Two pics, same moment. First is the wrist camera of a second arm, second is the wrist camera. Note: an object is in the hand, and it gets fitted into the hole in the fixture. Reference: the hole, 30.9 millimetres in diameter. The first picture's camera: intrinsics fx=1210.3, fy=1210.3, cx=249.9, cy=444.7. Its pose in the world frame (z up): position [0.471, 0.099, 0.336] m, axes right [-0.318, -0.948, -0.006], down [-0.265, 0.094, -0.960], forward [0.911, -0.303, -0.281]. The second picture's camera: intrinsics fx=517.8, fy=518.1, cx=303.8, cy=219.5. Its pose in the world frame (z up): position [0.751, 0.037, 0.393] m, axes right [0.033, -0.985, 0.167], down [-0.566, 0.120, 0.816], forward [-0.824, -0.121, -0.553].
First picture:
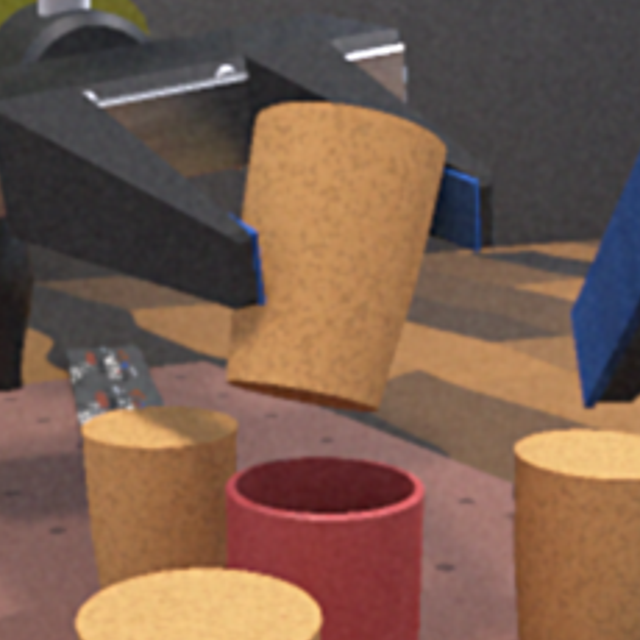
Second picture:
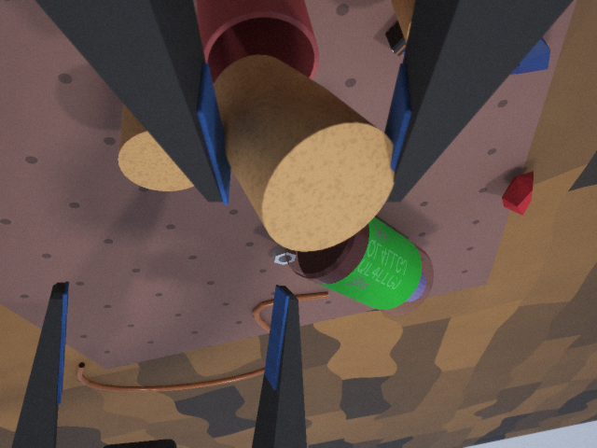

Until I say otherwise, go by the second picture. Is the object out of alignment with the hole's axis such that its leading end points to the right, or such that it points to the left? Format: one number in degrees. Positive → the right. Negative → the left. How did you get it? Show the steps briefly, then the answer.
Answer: Leading end at (254, 101)
30 mm back along its center line: (303, 157)
If it were straight, that would be at (268, 188)
The difference has a component of 39.1 px to the right
At about 4.28 px/mm, that's 39.1 / 4.28 = 9.1 mm
Its tail end leans asin(9.1 / 30) = 18° that way, so its leading end points to the left
Final answer: -18
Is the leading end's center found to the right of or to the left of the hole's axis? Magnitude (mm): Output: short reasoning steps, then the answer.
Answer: Leading end at (254, 101), hole at (261, 64)
Gap along the axis ≈ 15.6 mm
Pushed straight in, it lands at (247, 63)
Its miss has a component of 13.5 px to the left
Scale that way ≈ 3.49 px/mm
Offset = 13.5 / 3.49 = 3.9 mm
Final answer: left, 3.9 mm
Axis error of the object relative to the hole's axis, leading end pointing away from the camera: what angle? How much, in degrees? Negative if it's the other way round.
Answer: 13
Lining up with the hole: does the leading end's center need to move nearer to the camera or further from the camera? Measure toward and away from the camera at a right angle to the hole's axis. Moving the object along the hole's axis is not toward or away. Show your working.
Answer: The second picture: leading end at (254, 101), hole at (261, 64)
The first picture: leading end at (302, 396), hole at (324, 484)
Let g be the gap along the axis, d the offset away from the second picture's camera, and s the offset to the right in the second picture
s ≈ -3.9 mm
In the second picture it looks 8.9 mm out along the axis: 0.63 g + 0.77 d + 0.02 s = 8.9
In the first picture it looks 14.6 mm out along the axis: 0.95 g - 0.28 d + 0.14 s = 14.6
Solving: g = 15.6 mm, d = -1.1 mm
Final answer: further
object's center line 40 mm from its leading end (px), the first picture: (346, 162)
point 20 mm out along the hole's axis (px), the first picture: (326, 369)
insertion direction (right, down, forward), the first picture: [0.01, 0.96, 0.28]
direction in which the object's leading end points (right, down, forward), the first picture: [-0.19, 0.98, -0.04]
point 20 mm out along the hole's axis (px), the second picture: (270, 113)
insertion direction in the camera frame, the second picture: [-0.17, -0.82, 0.55]
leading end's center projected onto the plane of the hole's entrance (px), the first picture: (301, 485)
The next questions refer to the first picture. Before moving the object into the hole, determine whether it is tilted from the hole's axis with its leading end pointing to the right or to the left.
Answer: left
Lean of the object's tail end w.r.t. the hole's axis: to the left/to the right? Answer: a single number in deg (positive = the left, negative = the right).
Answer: -10
